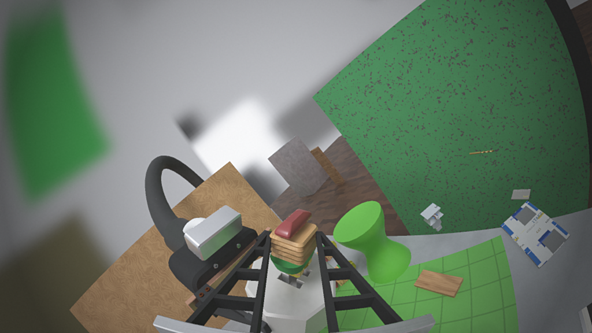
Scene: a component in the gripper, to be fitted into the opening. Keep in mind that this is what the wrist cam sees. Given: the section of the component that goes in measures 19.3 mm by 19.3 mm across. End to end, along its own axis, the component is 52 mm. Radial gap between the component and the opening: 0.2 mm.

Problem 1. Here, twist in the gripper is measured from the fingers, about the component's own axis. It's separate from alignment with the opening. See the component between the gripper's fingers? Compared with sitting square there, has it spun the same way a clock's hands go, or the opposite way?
It has spun the same way as a clock's hands, by 29°.

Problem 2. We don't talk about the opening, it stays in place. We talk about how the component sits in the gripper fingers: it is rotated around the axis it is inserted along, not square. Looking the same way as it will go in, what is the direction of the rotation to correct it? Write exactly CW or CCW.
CCW

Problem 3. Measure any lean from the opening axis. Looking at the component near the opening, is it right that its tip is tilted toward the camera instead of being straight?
Yes
